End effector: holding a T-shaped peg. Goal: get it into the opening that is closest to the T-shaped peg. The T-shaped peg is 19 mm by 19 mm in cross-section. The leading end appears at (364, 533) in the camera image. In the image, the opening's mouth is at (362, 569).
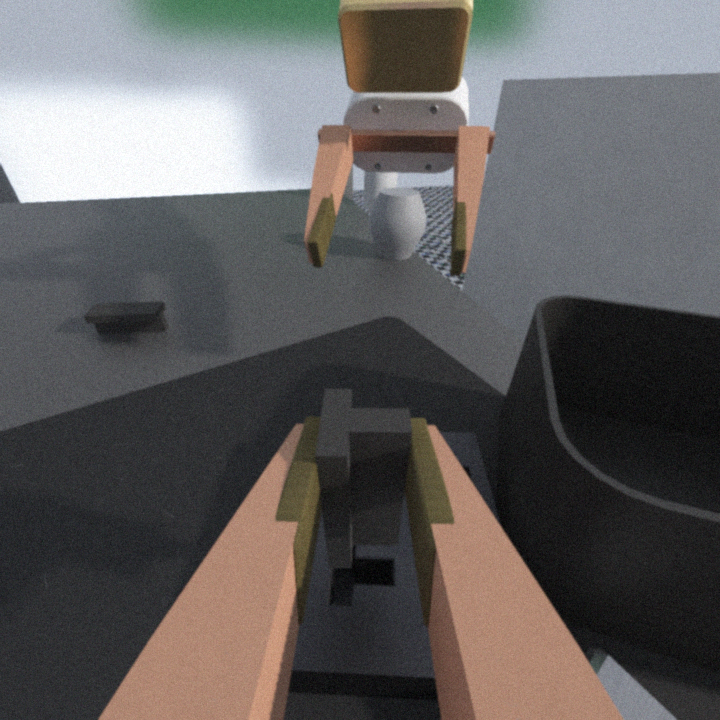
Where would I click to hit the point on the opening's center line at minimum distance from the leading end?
(364, 534)
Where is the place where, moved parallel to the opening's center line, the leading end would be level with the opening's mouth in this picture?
(362, 569)
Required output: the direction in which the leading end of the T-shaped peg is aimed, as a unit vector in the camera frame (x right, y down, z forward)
[0.00, 0.80, 0.60]
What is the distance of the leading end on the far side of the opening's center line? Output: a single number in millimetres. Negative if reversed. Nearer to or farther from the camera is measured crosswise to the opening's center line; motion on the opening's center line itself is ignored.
+0.3
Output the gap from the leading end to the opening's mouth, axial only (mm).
22.2 mm
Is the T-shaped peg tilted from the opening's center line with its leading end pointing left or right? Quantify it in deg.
Right, 1°
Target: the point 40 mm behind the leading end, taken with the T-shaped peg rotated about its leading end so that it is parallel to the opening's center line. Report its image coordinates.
(368, 440)
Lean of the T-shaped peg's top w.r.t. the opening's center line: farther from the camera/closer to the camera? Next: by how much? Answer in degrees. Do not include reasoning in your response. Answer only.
Closer, 1°
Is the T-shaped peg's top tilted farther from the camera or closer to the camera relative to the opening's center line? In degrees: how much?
Closer, 1°
